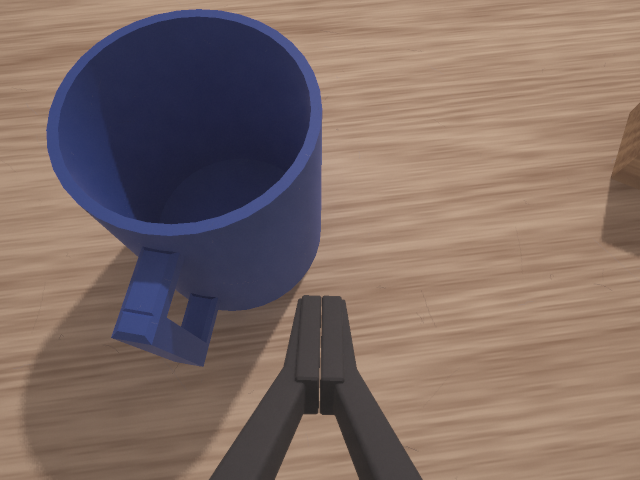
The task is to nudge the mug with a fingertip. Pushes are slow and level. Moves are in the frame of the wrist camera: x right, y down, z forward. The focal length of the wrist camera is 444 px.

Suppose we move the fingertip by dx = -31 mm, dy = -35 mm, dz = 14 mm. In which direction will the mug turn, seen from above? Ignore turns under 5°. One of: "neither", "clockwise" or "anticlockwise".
neither

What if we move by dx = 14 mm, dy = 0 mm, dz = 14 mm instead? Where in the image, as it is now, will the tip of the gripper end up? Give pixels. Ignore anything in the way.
(364, 304)

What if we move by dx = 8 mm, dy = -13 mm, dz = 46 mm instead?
(342, 259)

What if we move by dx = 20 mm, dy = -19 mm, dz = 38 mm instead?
(375, 244)

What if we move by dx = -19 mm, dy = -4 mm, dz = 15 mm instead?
(262, 291)
